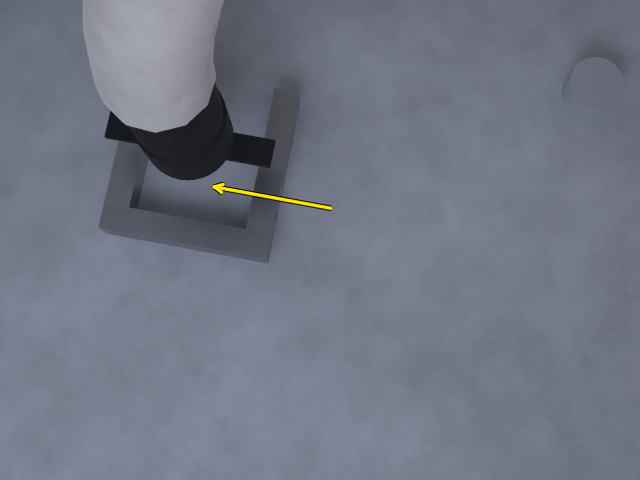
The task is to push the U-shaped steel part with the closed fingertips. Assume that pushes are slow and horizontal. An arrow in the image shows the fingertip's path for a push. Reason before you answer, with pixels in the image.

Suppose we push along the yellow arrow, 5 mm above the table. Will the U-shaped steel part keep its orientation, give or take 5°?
Center of mass: (198, 181)
Path: (330, 208) to (214, 186)
The line of the push goes through the center of mass.
That leaves almost no lever to turn it.
Answer: Yes.
